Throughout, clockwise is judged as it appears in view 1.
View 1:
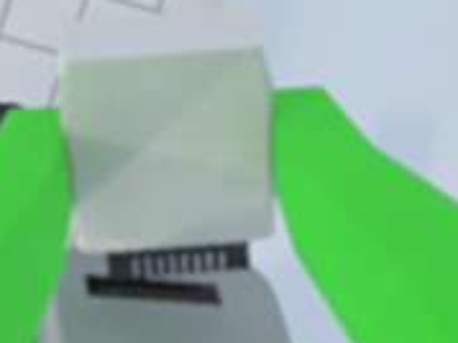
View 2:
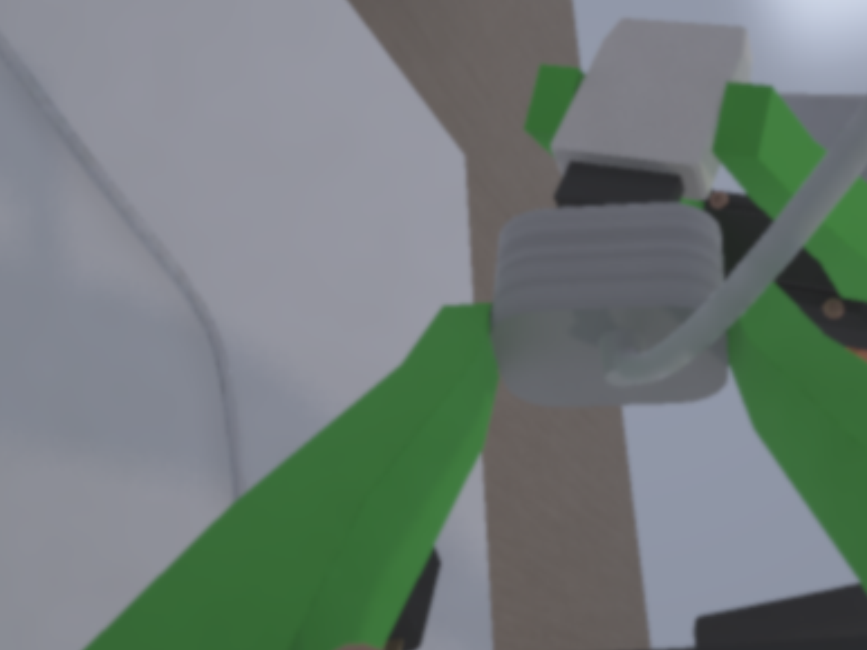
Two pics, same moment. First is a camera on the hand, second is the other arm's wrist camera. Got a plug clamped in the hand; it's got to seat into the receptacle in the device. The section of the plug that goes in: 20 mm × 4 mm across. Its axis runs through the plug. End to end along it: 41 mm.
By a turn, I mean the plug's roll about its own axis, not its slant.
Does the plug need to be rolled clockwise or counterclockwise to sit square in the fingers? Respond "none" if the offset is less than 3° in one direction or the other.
none
